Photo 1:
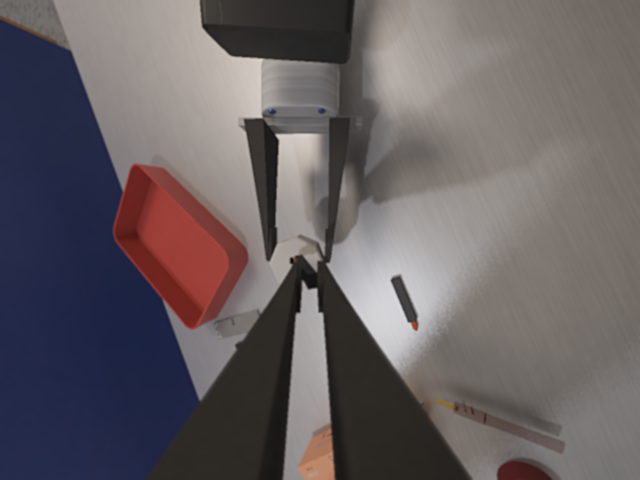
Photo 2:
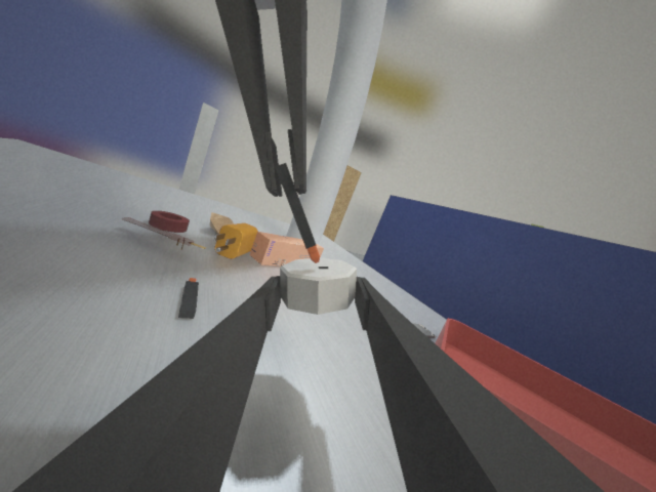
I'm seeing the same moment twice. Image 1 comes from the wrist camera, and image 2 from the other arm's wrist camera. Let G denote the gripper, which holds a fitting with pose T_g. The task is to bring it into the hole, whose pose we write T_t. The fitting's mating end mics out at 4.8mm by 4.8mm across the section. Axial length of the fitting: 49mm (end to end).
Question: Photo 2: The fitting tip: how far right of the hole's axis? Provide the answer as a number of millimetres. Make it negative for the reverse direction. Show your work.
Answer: Tip at [317, 262], hole at [323, 267]
Gap along the axis ≈ 3.6 mm
Pushed straight in, it lands at [316, 269]
Its miss has a component of 6.4 px left
Scale that way ≈ 1.96 px/mm
Offset = 6.4 / 1.96 = 3.3 mm
Answer: -3.3
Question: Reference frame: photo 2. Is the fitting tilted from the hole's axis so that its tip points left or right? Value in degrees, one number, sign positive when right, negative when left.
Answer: 21
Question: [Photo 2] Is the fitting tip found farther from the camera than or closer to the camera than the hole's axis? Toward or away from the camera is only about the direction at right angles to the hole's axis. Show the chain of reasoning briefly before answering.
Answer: Photo 2: tip at [317, 262], hole at [323, 267]
Photo 1: tip at [296, 257], hole at [293, 260]
Let g be the gap along the axis, d the offset away from photo 2's camera, and s the offset to the right in photo 2
s ≈ -3.3 mm
In photo 2 it looks 2.5 mm out along the axis: 0.96 g + 0.27 d = 2.5
In photo 1 it looks -3.2 mm out along the axis: 0.32 g + 0.73 d + 0.6 s = -3.2
Solving: g = 3.5 mm, d = -3.2 mm
Answer: closer
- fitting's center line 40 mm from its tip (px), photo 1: [308, 275]
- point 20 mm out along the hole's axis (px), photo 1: [286, 268]
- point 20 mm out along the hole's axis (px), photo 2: [324, 229]
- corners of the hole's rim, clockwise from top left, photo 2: [318, 266], [328, 266], [328, 269], [318, 269]
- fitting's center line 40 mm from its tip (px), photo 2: [288, 184]
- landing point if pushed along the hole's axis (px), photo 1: [297, 256]
